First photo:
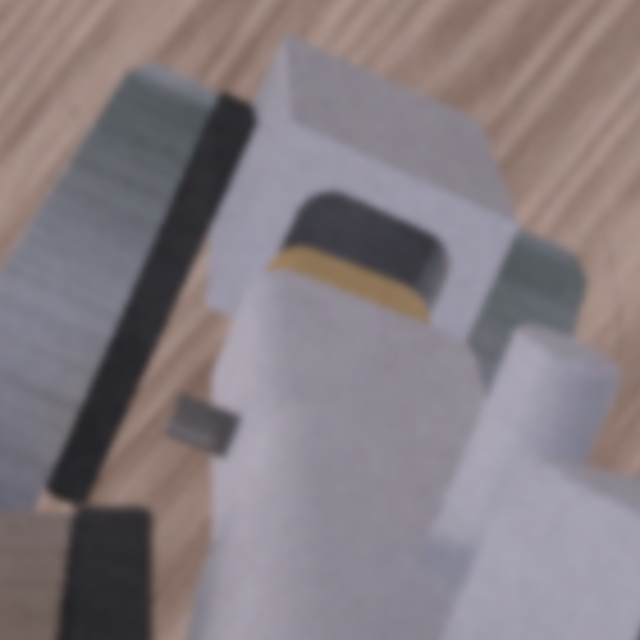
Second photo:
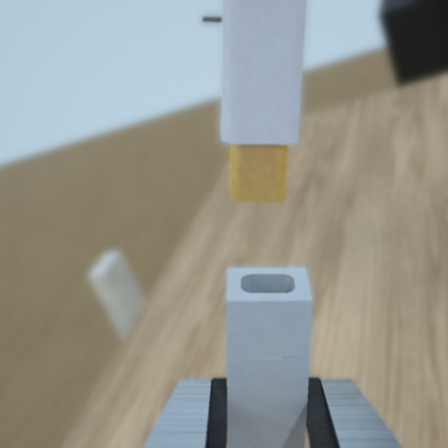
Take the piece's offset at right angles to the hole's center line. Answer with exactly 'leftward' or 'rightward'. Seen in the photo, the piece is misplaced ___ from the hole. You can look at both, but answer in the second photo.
leftward
